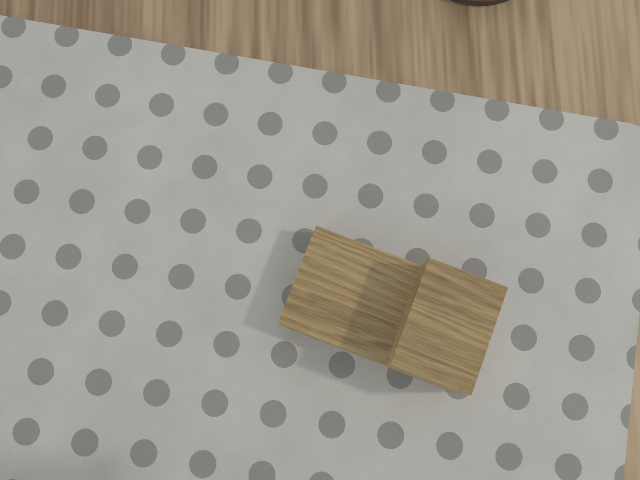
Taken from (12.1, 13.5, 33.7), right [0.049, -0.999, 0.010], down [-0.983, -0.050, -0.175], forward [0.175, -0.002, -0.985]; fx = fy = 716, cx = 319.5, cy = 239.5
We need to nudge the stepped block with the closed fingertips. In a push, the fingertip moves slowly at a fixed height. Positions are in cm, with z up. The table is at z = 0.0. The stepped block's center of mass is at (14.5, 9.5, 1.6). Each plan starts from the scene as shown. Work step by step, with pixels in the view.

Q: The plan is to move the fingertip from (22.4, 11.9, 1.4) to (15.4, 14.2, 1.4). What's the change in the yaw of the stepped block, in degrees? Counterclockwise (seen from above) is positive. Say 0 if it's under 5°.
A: Center of mass: (404, 315)
Path: (359, 145) to (302, 290)
Looking along the push, its line passes 4.7 cm right of the center of mass.
Pushing on the right turns it counterclockwise.
Answer: 35

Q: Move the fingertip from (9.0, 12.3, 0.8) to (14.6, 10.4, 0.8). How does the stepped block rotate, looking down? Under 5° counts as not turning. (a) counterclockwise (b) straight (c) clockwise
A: Center of mass: (404, 315)
Path: (336, 438) to (382, 313)
Looking along the push, its line passes 0.9 cm left of the center of mass.
Pushing on the left turns it clockwise.
Answer: c

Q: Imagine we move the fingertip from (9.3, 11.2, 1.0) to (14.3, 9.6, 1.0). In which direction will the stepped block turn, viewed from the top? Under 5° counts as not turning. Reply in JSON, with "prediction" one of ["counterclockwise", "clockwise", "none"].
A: Center of mass: (404, 315)
Path: (362, 431) to (402, 322)
Looking along the push, its line passes 0.1 cm right of the center of mass.
That leaves almost no lever to turn it.
Answer: {"prediction": "none"}
